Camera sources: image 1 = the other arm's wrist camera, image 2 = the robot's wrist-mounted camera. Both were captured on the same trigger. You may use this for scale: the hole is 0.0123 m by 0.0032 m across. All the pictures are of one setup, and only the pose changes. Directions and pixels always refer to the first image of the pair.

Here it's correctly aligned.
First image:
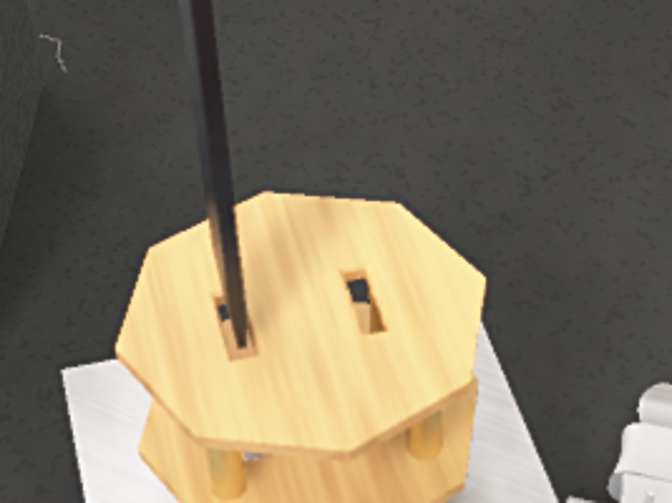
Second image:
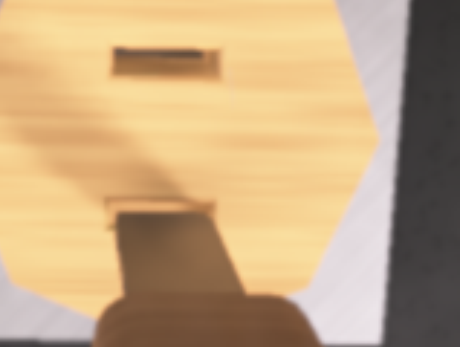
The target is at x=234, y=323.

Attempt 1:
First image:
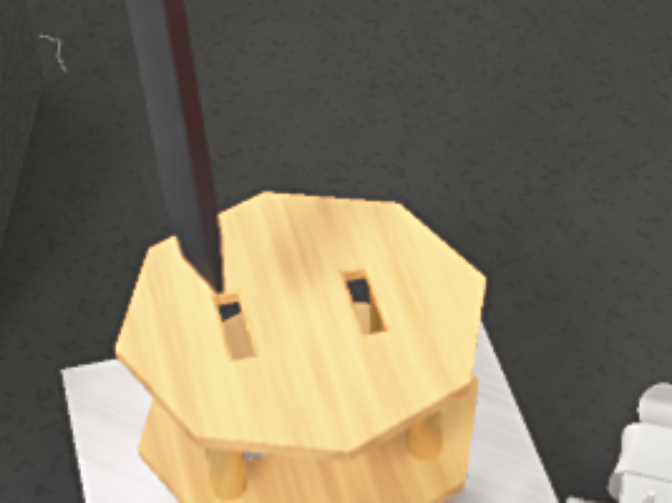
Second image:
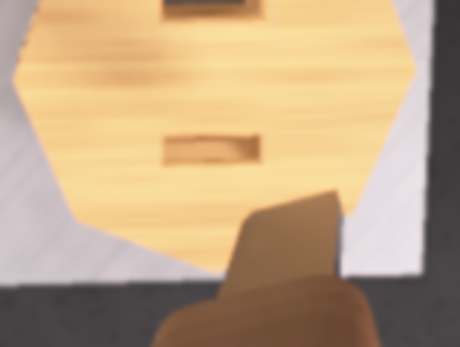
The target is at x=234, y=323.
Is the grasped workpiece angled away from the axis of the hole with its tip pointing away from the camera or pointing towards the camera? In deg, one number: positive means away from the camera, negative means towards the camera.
-10
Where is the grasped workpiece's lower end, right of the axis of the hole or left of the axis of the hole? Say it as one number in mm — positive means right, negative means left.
-3
